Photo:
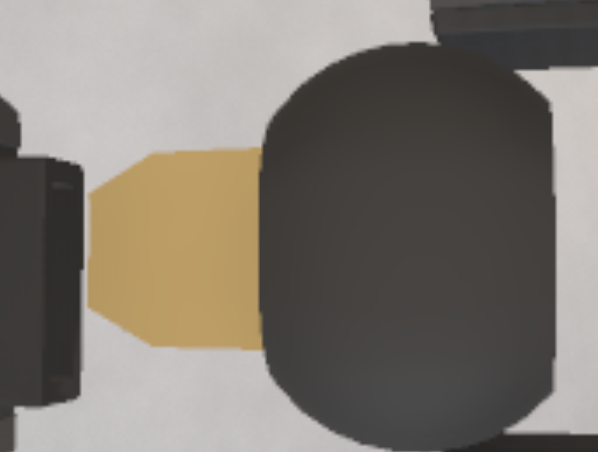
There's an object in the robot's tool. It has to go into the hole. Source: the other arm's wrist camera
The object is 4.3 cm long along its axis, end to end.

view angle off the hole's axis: 67.2°
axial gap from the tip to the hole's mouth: 3.3 mm
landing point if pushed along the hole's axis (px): (62, 251)
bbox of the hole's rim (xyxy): [50, 181, 76, 382]
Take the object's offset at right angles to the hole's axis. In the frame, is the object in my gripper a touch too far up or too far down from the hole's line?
up
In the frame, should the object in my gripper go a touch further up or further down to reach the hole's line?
down
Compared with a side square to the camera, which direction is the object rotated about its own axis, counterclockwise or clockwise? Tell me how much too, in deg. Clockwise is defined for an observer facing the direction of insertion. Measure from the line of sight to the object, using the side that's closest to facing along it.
clockwise, 1.9°
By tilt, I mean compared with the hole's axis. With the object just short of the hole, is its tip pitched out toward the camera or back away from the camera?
Back away from the camera
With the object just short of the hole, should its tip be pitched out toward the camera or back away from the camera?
Out toward the camera
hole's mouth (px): (64, 281)
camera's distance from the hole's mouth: 10.9 cm
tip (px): (94, 251)
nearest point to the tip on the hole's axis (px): (95, 282)
